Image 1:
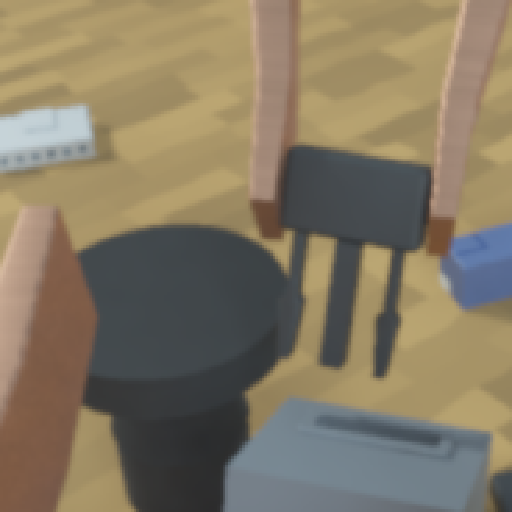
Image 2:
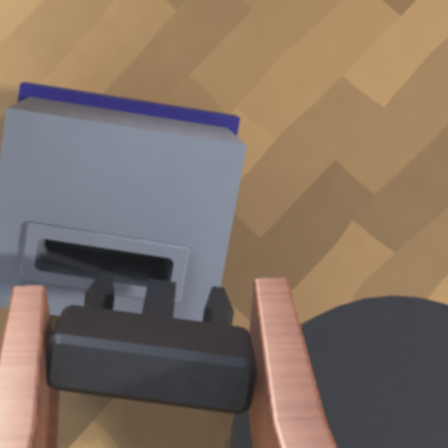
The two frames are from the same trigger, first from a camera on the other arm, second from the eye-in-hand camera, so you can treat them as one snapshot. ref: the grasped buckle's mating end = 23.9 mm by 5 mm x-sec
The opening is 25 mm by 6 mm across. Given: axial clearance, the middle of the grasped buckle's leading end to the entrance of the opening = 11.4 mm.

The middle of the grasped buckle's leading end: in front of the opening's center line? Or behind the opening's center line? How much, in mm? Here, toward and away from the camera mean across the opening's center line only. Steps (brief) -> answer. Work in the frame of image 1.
Image 1: tip at [332, 365], opening at [377, 430]
Image 2: tip at [160, 293], opening at [104, 264]
Let g be the gap along the axis, d the offset away from image 1's camera, and s the offset to the right in image 1
s ≈ -9.8 mm
In image 1 it looks 11.7 mm out along the axis: 0.92 g + 0.4 d + 0.01 s = 11.7
In image 2 it looks 3.5 mm out along the axis: 0.21 g + 0.95 d + 0.22 s = 3.5
Solving: g = 11.3 mm, d = 3.5 mm
Answer: behind, 3.5 mm

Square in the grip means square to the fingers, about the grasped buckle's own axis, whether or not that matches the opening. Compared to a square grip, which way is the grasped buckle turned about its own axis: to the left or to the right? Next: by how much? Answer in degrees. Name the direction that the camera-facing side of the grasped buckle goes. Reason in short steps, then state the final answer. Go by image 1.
Across its tip, its midline runs from [279, 354] to [386, 376]
Square in the fingers, that would run from [278, 356] to [387, 373]
So it's rolled about 9° to the left
Answer: left, 9°

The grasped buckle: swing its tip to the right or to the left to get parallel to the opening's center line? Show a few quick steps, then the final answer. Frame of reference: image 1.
Tip at [332, 365]
30 mm back along its center line: [353, 216]
If it were straight, that would be at [343, 215]
The difference has a component of 9.9 px to the right
At about 5.3 px/mm, that's 9.9 / 5.3 = 1.9 mm
Its back end leans asin(1.9 / 30) = 4° that way, so its tip points to the left
Answer: right

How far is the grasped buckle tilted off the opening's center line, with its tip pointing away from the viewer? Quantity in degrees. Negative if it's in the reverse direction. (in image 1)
-1

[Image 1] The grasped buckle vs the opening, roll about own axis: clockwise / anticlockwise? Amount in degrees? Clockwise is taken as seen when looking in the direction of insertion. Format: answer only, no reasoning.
anticlockwise, 2°

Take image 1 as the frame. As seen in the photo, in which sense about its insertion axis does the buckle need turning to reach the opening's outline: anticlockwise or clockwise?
clockwise
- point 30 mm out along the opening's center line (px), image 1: [390, 282]
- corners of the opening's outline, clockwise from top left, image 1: [320, 413], [443, 435], [437, 447], [312, 424]
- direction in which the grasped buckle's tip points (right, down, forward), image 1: [-0.14, 0.96, 0.24]
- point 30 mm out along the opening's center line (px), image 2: [97, 305]
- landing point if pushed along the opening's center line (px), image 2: [159, 278]
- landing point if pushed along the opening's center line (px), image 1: [328, 418]

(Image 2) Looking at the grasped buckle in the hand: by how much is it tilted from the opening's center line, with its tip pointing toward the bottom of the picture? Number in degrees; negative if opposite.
-2

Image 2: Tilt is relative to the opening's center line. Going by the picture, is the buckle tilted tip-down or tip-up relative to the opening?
tip-up
